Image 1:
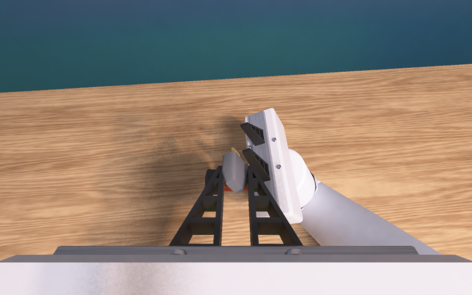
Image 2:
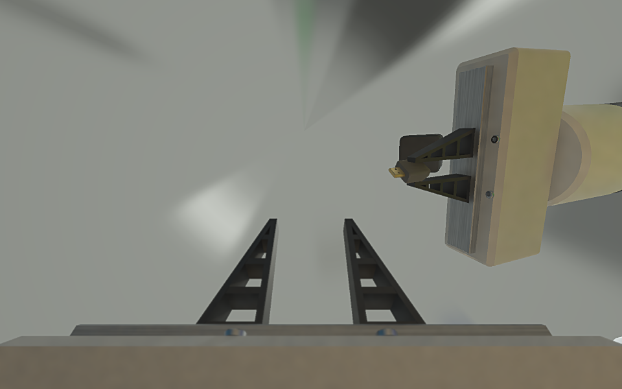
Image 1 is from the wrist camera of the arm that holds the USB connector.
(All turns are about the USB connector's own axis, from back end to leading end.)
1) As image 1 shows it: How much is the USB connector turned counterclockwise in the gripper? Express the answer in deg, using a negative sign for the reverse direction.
30
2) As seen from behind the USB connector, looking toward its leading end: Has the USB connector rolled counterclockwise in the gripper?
Yes
